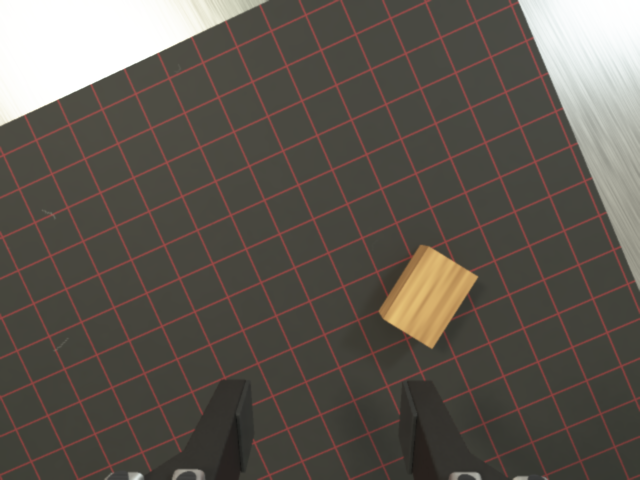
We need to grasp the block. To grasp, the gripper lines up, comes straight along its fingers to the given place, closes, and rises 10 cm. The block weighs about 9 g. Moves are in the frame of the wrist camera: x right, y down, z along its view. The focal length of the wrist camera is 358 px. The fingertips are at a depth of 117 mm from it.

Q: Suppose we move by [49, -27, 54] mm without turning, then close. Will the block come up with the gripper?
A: Yes.

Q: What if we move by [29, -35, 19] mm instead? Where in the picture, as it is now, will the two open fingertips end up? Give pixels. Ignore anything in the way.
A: [337, 291] and [464, 291]

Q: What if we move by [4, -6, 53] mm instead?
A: [282, 342] and [384, 342]

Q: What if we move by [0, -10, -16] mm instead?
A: [242, 396] and [412, 397]
